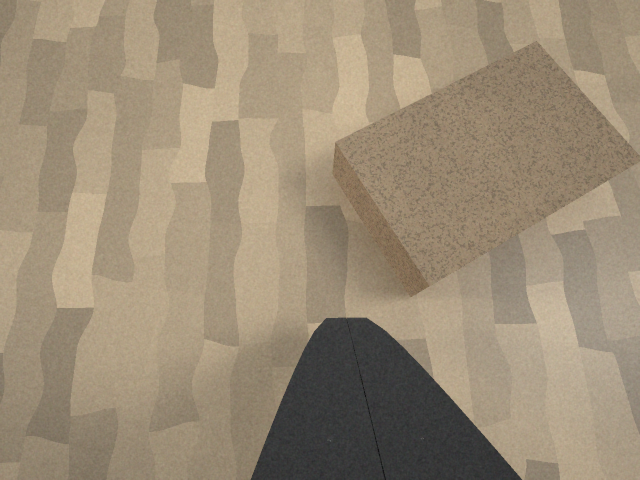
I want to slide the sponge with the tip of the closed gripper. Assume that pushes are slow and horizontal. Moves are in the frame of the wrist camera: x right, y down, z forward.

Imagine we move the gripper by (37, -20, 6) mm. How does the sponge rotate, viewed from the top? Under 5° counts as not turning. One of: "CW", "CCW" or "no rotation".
CCW

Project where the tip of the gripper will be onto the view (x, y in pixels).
(450, 264)

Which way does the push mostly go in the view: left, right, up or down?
right

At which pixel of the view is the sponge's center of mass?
(474, 167)

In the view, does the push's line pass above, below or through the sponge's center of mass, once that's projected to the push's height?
Below it
